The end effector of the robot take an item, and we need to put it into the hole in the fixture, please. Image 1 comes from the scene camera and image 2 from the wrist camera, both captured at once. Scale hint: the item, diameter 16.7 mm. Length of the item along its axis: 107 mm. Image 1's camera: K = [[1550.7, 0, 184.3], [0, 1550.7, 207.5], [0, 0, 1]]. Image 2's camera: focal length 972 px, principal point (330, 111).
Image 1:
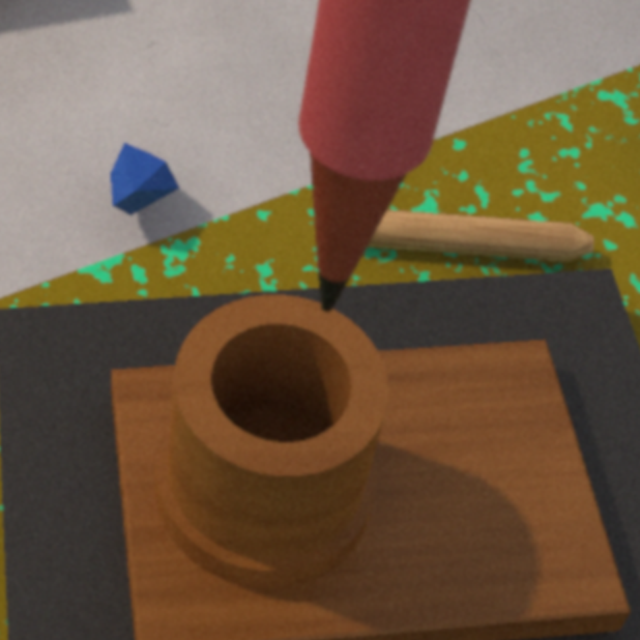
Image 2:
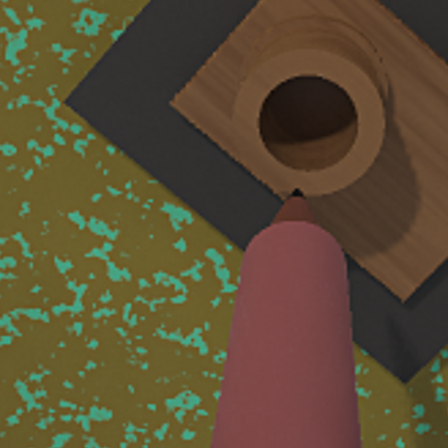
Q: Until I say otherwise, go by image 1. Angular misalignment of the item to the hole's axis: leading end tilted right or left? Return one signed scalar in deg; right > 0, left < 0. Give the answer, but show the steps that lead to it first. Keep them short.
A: Leading end at (326, 307)
50 mm back along its center line: (383, 47)
If it were straight, that would be at (375, 54)
The difference has a component of 6.7 px right
At about 8.67 px/mm, that's 6.7 / 8.67 = 0.8 mm
Its tail end leans asin(0.8 / 50) = 1° that way, so its leading end points left
Answer: -1
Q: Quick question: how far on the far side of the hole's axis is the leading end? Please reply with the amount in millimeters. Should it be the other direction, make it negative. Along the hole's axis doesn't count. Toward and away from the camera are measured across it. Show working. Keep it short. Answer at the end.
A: Image 1: leading end at (326, 307), hole at (281, 381)
Image 2: leading end at (297, 192), hole at (308, 123)
Let g be the gap along the axis, d the offset away from image 1's camera, and s the offset to the right in image 1
s ≈ 4.7 mm
In image 1 it looks 11.3 mm out along the axis: 0.55 g + 0.83 d - 0.01 s = 11.3
In image 2 it looks 13.5 mm out along the axis: 0.27 g - 0.59 d + 0.76 s = 13.5
Solving: g = 27.2 mm, d = -4.4 mm
Answer: -4.4
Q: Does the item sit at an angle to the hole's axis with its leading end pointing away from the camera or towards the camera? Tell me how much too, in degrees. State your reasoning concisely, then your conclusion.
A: If it were straight, the item would be seen about 36° from end-on
It's seen about 38° from end-on
Its tail end leans 38 - 36 = 2° away from the camera, so its leading end points towards the camera
Answer: Towards, 2°
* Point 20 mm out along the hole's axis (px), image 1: (293, 306)
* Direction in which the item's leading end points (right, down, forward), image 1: [-0.06, 0.65, 0.76]
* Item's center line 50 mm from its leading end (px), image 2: (292, 309)
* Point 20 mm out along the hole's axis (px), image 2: (304, 151)
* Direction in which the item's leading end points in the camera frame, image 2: [-0.02, -0.26, 0.97]
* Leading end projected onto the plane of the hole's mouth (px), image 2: (302, 150)
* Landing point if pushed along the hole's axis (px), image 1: (307, 409)
